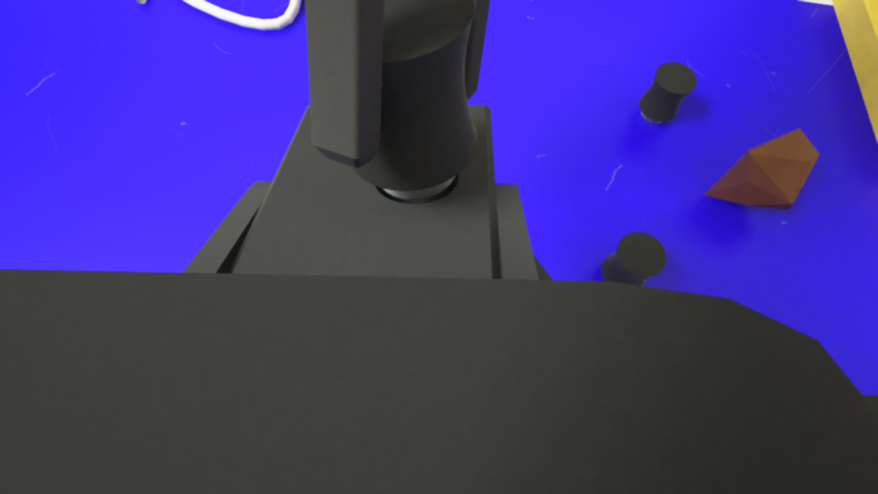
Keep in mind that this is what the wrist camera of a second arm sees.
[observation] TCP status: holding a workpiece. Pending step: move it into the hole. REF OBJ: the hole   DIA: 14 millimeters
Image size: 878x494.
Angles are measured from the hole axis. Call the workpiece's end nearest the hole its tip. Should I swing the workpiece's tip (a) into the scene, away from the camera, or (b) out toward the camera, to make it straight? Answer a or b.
b
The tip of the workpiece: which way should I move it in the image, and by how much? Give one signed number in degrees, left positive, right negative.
4°
